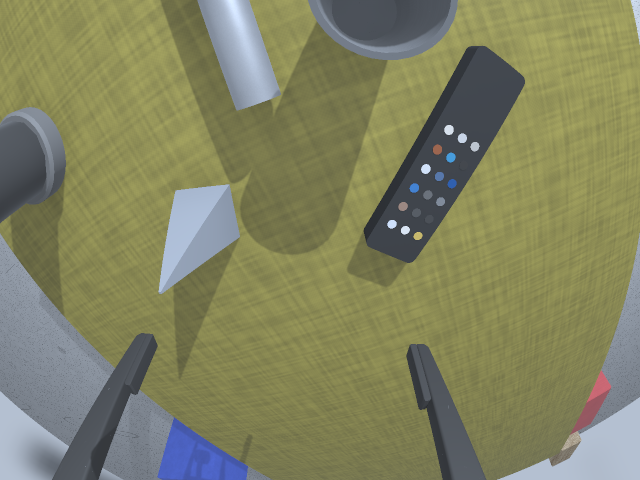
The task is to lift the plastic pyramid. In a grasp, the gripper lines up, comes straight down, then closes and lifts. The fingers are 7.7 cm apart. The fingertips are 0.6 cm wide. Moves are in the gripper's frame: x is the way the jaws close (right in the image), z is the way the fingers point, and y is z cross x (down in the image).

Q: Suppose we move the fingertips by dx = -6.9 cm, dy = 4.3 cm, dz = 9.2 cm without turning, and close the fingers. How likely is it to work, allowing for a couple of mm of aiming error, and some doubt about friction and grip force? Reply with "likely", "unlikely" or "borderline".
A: likely

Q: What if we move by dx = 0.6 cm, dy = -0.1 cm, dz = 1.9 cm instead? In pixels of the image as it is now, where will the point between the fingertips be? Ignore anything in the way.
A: (299, 304)

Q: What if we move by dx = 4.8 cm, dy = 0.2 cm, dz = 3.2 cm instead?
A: (412, 286)

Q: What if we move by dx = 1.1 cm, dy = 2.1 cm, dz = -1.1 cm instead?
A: (315, 419)

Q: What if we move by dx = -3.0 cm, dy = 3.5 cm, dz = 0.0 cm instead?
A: (204, 402)

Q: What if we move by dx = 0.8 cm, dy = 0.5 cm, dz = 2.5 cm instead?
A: (307, 305)

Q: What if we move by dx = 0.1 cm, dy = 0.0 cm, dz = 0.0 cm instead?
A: (281, 349)

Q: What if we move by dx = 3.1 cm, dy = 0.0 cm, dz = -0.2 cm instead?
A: (384, 356)

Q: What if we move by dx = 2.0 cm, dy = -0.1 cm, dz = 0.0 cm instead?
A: (345, 349)
